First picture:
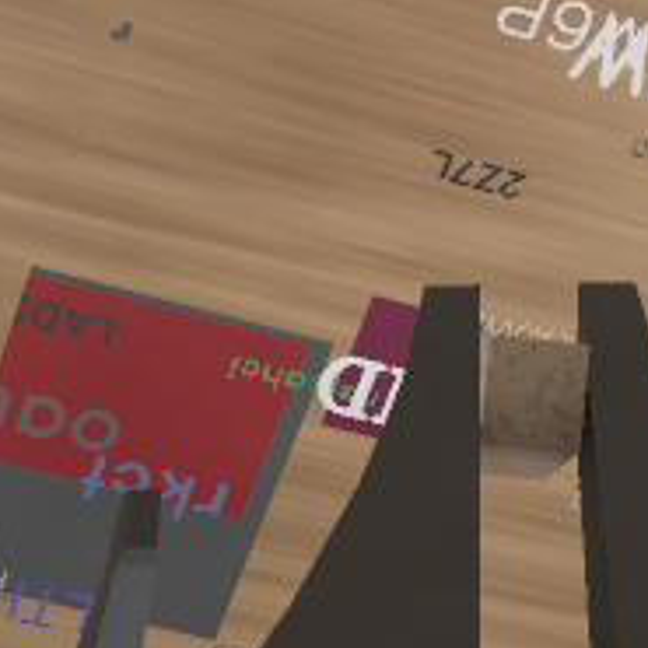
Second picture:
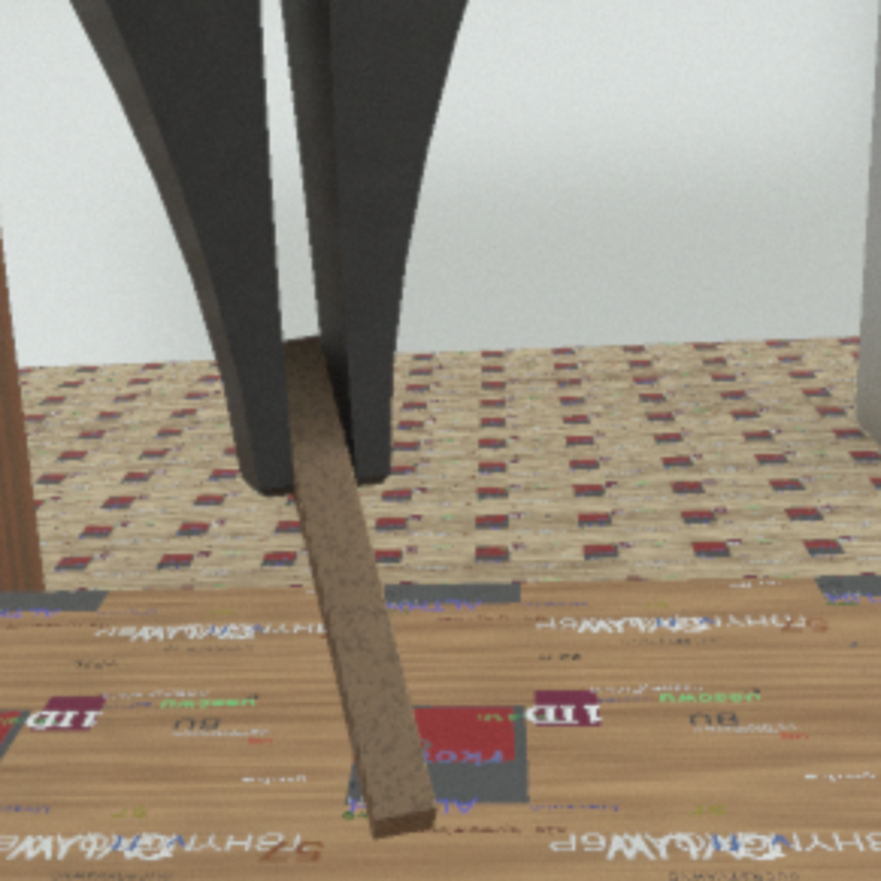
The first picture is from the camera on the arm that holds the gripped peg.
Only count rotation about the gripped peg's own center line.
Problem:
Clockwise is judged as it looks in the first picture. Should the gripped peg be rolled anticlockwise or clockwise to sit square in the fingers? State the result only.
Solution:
anticlockwise
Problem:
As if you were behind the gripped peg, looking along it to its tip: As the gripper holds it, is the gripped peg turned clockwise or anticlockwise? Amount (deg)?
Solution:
clockwise, 6.8°
